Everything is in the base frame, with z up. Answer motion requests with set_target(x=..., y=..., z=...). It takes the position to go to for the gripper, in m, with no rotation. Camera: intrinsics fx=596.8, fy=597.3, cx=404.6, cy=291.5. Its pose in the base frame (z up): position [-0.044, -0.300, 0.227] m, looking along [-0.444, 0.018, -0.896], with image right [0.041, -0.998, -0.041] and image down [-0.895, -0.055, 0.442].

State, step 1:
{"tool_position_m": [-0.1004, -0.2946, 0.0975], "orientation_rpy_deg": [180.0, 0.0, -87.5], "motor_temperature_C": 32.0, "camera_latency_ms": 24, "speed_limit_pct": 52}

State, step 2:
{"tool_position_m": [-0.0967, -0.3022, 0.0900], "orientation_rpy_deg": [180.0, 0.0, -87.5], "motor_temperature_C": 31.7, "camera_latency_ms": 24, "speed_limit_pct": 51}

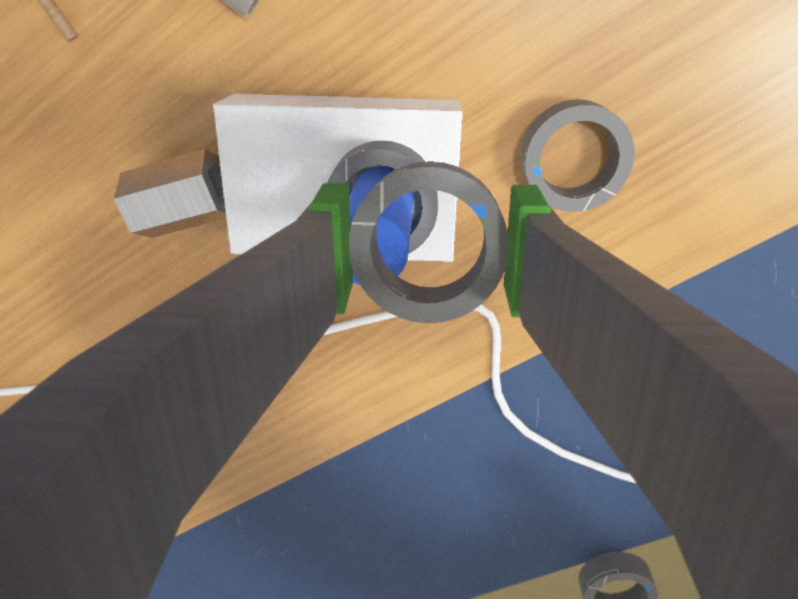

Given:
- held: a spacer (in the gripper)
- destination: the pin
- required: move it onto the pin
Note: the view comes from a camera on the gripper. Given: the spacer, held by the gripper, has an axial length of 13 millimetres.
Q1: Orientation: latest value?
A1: [180.0, 0.0, -87.5]
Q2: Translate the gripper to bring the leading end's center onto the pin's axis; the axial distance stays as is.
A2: set_target(x=-0.1040, y=-0.2861, z=0.0900)
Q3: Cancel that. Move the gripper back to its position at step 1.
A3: set_target(x=-0.1004, y=-0.2946, z=0.0975)
